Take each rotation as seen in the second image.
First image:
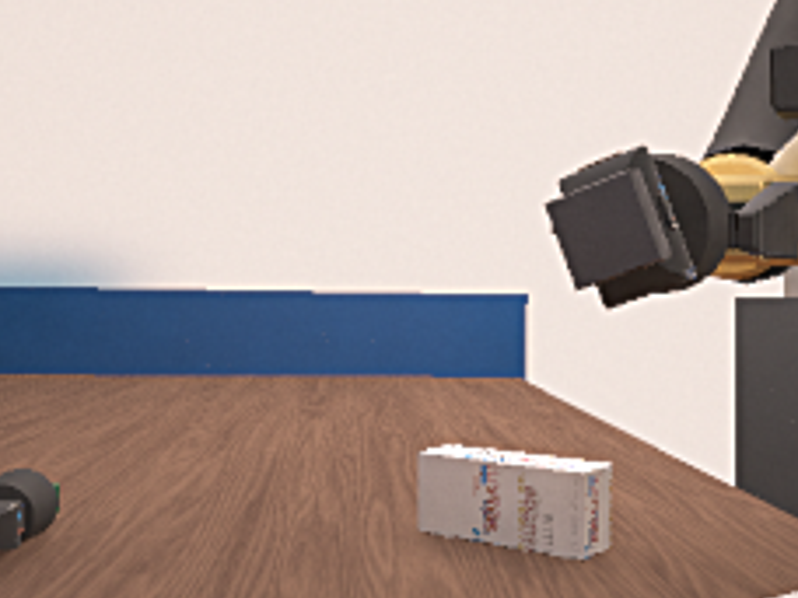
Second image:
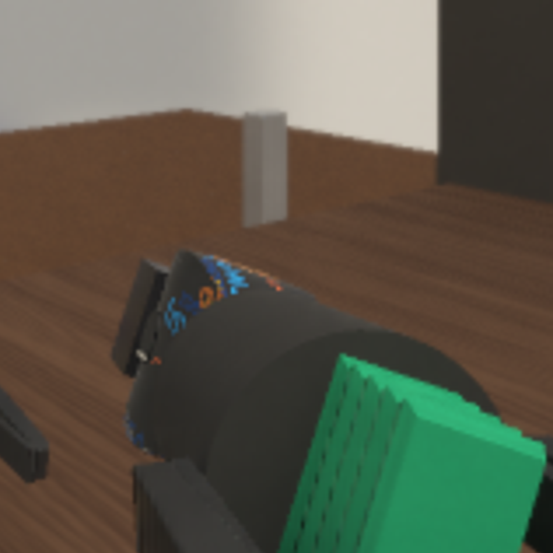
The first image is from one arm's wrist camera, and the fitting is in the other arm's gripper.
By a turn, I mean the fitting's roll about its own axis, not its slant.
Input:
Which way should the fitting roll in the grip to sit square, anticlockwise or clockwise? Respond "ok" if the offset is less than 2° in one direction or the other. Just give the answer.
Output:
anticlockwise
